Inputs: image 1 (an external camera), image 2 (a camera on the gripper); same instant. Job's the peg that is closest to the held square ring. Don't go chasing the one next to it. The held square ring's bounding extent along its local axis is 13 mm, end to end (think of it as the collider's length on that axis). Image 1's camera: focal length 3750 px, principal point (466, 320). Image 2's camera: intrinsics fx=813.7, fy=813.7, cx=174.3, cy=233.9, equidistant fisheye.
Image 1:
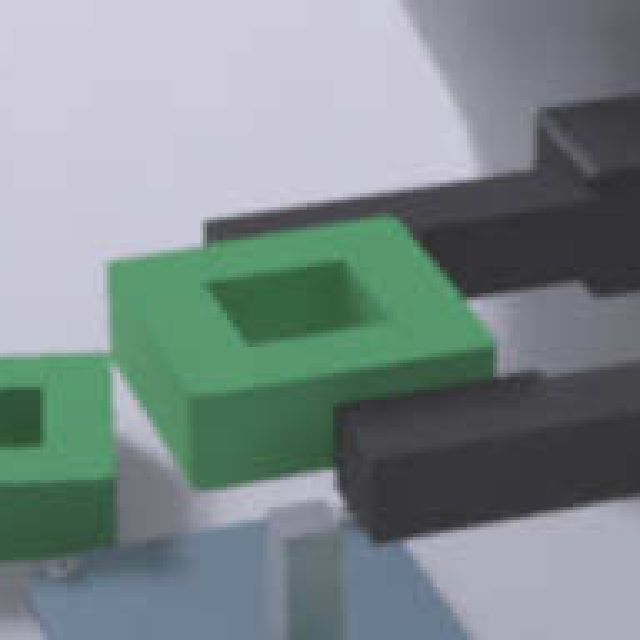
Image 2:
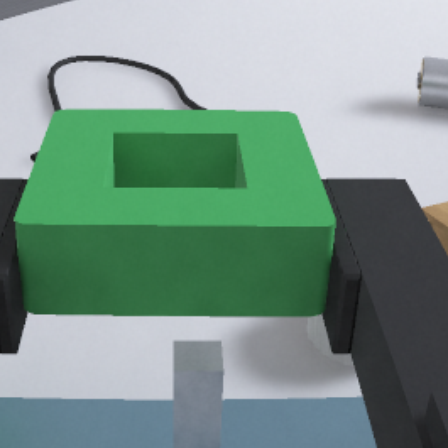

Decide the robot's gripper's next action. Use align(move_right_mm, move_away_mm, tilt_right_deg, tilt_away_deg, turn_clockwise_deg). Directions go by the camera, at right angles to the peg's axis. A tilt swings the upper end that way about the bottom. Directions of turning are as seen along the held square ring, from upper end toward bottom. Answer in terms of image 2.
align(3.7, -1.4, -1, 0, 0)
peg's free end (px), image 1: (304, 518)
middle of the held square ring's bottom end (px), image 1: (299, 396)
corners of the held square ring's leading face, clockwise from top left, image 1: (106, 354), (394, 306), (501, 440), (195, 495)
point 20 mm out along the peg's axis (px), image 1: (301, 380)
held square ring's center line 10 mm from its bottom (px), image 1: (297, 325)
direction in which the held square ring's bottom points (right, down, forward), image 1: [0.00, 0.89, 0.45]
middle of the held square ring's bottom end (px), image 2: (174, 241)
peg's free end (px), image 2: (197, 355)
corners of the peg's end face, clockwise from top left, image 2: (173, 340), (221, 340), (223, 370), (173, 370)
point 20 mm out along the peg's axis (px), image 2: (199, 245)
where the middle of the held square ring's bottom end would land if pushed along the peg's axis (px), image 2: (174, 349)
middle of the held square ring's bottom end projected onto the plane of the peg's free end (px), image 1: (302, 534)
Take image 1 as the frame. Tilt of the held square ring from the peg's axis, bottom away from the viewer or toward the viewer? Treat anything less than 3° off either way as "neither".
neither
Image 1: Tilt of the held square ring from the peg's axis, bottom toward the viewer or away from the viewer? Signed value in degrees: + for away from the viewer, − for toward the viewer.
-0.5
